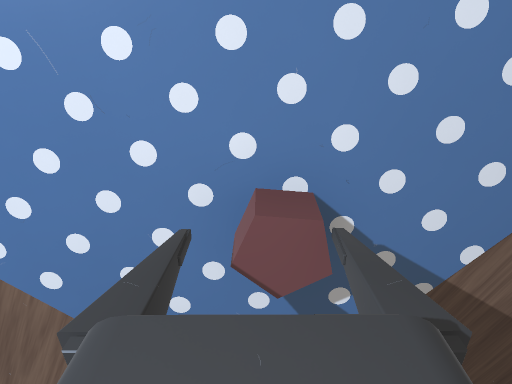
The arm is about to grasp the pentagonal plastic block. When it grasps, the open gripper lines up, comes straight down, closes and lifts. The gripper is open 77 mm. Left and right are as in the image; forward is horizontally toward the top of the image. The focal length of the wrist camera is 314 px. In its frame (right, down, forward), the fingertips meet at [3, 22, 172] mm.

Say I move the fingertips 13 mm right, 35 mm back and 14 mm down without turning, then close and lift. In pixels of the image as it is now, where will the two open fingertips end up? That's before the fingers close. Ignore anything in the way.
[220, 268] and [341, 268]

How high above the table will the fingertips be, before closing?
15 mm

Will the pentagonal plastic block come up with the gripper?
No

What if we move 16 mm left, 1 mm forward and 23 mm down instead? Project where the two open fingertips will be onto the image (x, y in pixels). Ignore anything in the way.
[173, 211] and [298, 209]
